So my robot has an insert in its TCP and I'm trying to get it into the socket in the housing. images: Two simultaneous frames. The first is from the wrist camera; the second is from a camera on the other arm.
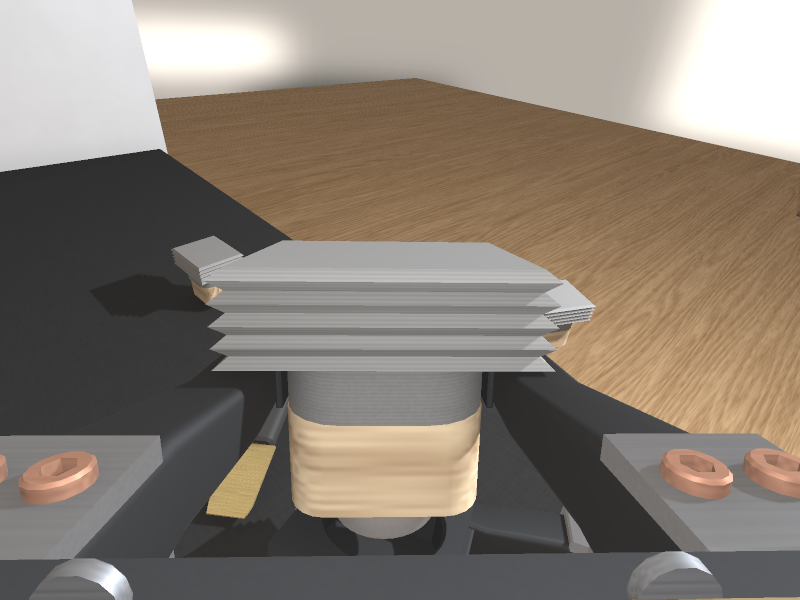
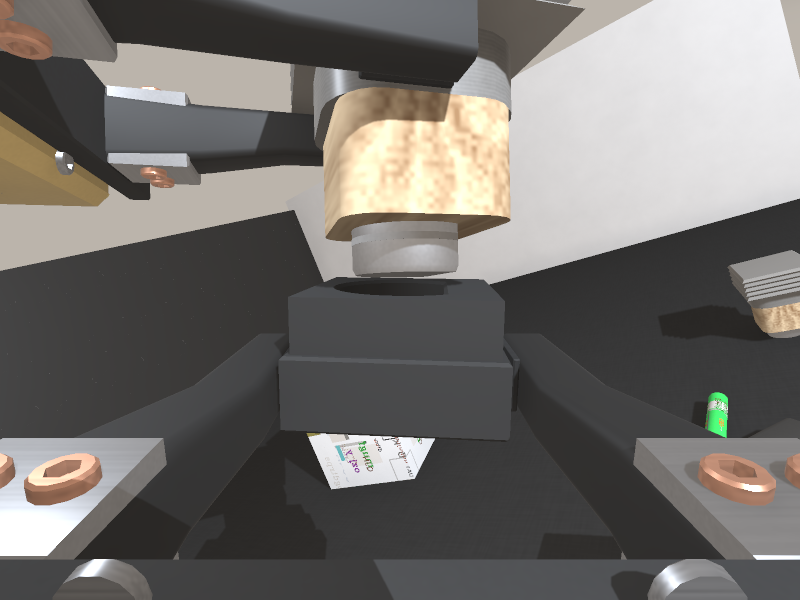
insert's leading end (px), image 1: (384, 502)
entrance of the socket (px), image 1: (384, 516)
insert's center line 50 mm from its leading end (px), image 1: (385, 289)
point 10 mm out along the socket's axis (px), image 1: (391, 478)
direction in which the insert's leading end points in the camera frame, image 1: [-0.01, 0.97, 0.23]
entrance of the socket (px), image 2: (403, 286)
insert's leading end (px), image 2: (410, 274)
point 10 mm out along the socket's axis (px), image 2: (403, 238)
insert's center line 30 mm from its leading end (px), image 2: (406, 130)
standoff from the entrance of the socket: 2 mm
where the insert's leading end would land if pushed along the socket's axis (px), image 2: (410, 286)
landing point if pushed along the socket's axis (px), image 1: (383, 510)
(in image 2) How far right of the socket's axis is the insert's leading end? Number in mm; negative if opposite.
1
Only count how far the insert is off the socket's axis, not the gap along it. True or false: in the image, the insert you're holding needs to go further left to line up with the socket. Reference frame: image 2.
True
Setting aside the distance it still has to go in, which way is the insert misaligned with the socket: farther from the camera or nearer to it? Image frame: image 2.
Farther
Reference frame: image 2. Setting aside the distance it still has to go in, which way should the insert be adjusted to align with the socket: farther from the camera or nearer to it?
Nearer
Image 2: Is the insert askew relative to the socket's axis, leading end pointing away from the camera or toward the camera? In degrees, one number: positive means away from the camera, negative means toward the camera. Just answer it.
-8
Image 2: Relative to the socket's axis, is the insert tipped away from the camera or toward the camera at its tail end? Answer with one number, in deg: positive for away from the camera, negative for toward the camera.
8
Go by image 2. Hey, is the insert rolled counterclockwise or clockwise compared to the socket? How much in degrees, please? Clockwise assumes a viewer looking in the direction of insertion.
counterclockwise, 20 degrees
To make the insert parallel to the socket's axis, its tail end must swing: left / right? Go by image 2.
right
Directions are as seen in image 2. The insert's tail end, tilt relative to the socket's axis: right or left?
left
